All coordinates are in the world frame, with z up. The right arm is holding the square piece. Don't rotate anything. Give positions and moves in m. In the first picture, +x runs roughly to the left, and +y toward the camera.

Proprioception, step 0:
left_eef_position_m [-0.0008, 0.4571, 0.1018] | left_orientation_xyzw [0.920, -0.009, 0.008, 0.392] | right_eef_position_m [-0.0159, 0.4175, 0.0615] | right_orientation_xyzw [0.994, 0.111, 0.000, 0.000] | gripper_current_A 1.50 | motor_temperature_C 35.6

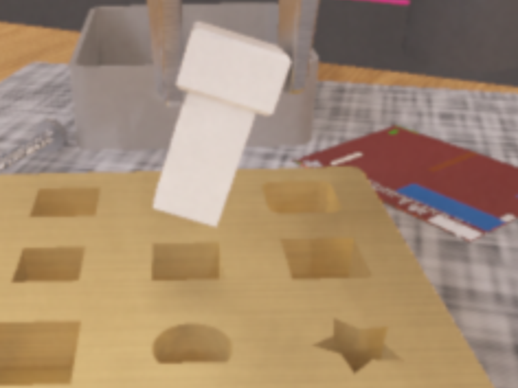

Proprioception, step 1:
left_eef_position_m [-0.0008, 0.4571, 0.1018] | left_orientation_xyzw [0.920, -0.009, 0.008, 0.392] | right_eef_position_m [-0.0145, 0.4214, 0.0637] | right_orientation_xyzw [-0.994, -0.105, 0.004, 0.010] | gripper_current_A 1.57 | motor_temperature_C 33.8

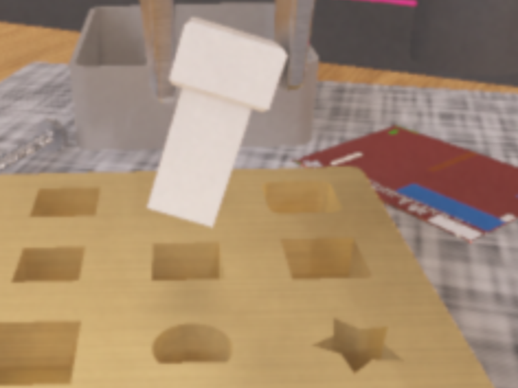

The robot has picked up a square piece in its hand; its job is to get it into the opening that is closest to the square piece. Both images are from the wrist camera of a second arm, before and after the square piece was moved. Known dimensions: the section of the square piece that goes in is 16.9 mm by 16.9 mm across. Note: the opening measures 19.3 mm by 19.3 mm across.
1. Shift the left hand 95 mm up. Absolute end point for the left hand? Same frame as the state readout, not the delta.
[-0.0008, 0.4571, 0.1968]

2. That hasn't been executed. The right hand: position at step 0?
[-0.0159, 0.4175, 0.0615]
